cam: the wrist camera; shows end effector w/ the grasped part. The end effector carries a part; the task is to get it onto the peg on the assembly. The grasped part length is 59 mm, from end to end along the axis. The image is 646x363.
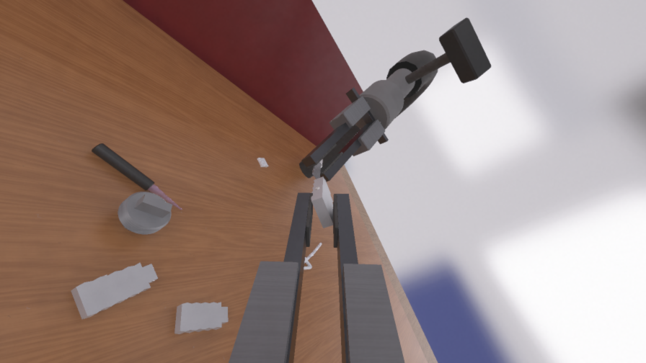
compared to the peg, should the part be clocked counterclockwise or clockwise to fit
counterclockwise
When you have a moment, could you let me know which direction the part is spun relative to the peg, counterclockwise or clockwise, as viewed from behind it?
Clockwise
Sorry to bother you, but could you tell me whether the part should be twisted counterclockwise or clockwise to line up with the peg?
Counterclockwise
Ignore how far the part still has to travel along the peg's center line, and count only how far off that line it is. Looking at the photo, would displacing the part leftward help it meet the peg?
Yes
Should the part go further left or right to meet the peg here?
left
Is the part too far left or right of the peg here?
right
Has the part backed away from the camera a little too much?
Yes
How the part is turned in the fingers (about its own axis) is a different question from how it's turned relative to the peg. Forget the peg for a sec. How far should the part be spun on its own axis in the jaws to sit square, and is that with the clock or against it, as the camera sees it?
22.2 degrees with the clock
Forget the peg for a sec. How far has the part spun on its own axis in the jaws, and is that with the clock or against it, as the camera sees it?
22.2 degrees against the clock
